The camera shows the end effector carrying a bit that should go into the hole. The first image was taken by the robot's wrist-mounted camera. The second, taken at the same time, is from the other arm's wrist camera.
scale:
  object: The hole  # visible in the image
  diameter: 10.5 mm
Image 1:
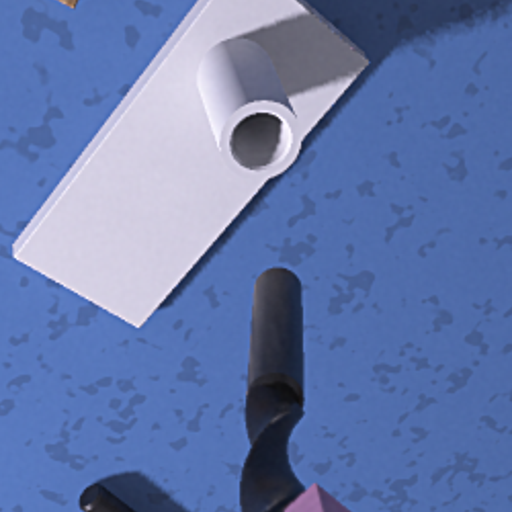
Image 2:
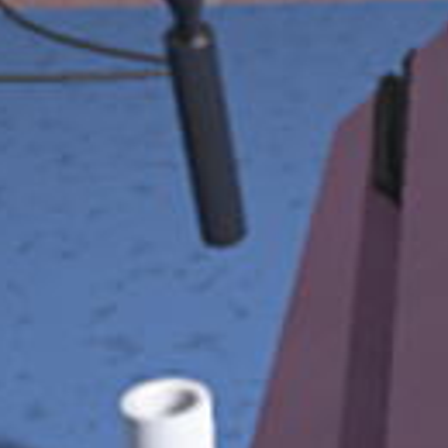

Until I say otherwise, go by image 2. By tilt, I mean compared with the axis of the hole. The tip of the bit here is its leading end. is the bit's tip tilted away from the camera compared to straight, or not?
yes
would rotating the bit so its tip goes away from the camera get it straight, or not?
no
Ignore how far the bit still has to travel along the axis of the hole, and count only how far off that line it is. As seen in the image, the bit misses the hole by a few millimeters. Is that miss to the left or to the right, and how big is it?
To the right, 12 mm
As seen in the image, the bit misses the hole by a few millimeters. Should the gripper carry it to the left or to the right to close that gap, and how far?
To the left, 12 mm
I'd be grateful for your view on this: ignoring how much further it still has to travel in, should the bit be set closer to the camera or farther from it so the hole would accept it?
closer
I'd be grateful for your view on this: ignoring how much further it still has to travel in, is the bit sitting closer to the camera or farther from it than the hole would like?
farther
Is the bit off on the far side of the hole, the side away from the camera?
Yes
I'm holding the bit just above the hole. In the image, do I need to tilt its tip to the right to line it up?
No
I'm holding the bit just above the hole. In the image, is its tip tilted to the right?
Yes
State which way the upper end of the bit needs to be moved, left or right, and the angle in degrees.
Right, 6 degrees
